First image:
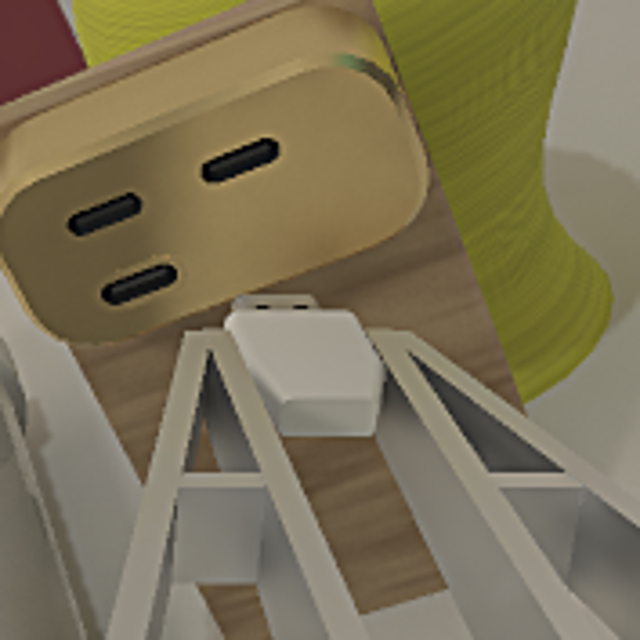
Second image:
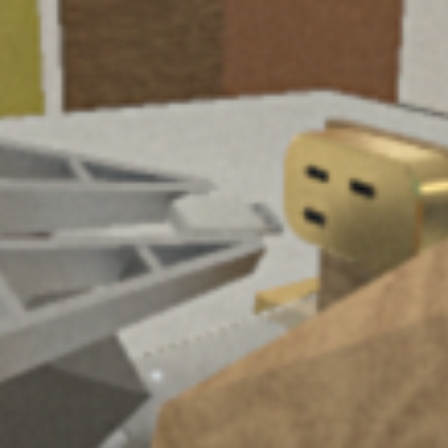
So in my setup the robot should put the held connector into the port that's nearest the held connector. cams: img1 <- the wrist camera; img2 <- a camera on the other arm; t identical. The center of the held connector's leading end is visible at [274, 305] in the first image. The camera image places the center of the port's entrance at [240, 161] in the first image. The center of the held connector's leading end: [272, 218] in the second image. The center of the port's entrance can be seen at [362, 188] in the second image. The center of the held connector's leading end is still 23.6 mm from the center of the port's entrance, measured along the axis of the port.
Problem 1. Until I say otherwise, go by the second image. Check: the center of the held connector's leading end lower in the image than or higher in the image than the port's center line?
Lower
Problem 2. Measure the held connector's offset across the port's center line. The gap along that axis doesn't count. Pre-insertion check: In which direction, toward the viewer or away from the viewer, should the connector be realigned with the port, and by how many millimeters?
Toward the viewer, 1 mm
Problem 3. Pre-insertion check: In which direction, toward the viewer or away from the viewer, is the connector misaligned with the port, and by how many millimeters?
Away from the viewer, 1 mm
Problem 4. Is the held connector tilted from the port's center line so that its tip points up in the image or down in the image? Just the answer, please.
Down
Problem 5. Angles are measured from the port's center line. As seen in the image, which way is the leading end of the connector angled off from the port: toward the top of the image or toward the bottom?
bottom
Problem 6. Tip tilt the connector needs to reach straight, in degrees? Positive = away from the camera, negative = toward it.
-10°
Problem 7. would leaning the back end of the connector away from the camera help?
yes
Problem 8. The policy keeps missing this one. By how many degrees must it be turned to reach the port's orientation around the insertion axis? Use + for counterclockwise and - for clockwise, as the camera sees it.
27°
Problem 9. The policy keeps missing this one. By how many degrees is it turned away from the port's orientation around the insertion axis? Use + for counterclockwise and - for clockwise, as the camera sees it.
-27°
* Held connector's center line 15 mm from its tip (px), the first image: [305, 371]
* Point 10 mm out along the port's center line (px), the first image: [248, 208]
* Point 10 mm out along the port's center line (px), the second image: [325, 194]
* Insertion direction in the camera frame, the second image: [0.78, -0.21, 0.59]
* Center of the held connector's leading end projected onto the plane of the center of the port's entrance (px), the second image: [361, 204]
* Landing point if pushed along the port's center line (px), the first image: [251, 185]
